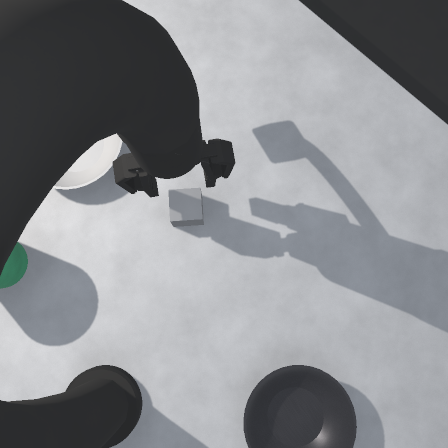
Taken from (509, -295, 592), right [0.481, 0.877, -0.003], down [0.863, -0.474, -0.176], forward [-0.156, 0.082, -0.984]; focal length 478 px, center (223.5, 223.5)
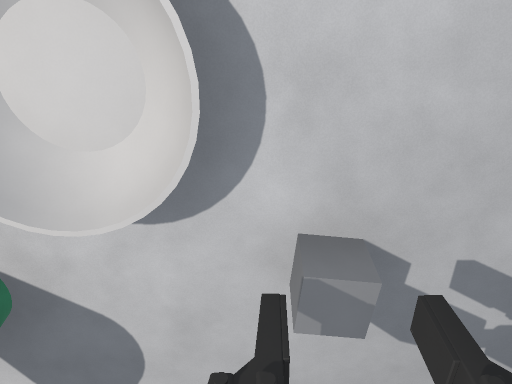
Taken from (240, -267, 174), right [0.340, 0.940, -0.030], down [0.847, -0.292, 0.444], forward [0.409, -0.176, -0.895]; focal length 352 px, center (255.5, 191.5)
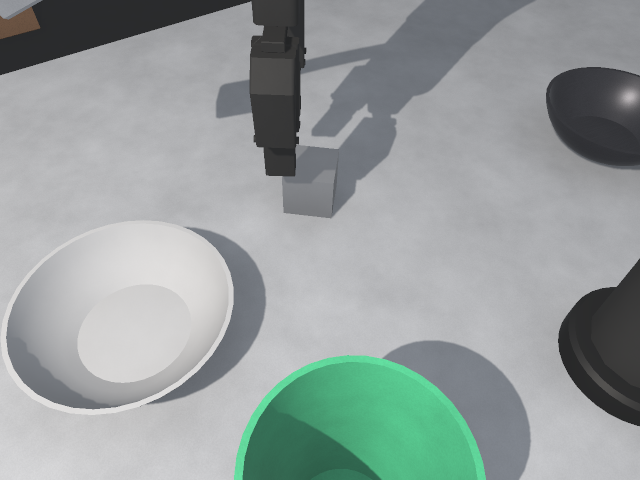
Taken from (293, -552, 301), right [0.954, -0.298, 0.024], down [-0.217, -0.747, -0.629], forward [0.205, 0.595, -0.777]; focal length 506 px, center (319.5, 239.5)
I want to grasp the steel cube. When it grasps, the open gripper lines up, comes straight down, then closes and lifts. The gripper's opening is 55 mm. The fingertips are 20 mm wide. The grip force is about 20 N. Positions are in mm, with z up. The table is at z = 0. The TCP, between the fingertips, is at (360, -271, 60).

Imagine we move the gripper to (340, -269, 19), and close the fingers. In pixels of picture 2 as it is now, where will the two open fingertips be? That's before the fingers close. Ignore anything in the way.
(274, 223) and (382, 223)

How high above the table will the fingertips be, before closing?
19 mm

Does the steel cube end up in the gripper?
No

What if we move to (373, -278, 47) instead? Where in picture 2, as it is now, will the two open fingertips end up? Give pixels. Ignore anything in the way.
(278, 314) and (392, 315)

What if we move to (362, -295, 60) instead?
(236, 327) and (359, 329)
